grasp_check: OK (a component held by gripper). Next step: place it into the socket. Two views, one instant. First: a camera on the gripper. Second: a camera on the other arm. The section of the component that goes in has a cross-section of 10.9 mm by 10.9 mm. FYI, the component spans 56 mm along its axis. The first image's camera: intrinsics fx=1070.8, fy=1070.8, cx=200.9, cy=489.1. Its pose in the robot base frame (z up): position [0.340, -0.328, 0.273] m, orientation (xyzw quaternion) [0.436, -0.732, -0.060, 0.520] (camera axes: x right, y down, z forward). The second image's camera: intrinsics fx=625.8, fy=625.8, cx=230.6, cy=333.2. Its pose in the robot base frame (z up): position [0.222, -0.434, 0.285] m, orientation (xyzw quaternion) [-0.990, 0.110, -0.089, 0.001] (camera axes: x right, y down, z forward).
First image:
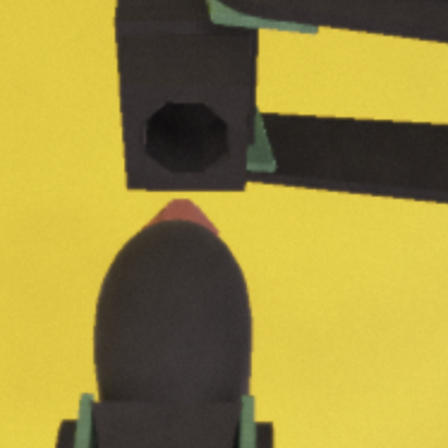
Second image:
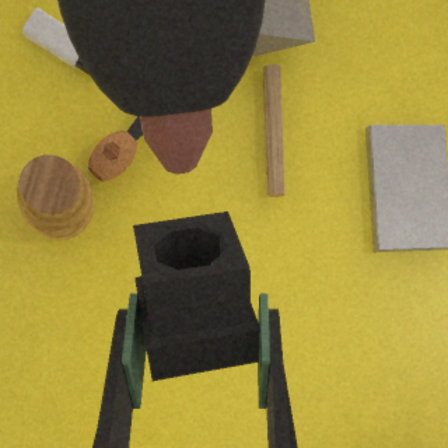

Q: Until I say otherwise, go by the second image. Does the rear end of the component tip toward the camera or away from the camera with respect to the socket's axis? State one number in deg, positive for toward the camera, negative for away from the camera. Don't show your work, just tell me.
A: 0
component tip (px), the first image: (181, 212)
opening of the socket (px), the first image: (185, 141)
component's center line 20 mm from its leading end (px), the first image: (176, 313)
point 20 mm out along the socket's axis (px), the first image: (180, 230)
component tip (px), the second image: (180, 166)
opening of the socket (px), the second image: (188, 245)
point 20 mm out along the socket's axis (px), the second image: (178, 145)
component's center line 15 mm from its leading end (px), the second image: (171, 76)
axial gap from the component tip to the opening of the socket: 16.2 mm
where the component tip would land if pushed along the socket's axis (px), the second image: (188, 245)
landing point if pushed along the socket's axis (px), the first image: (185, 141)
